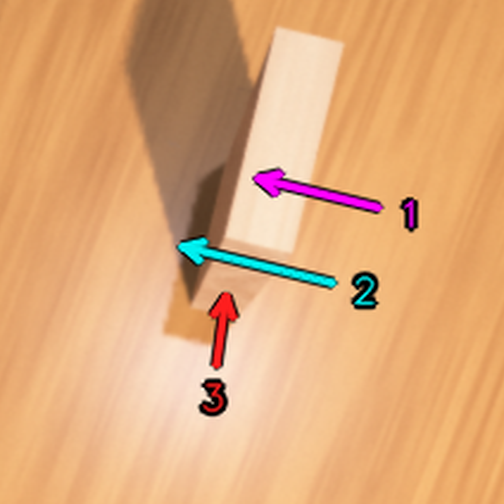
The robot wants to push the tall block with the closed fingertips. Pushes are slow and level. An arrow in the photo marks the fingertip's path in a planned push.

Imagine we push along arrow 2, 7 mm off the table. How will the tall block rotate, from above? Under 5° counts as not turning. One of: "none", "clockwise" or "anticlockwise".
clockwise
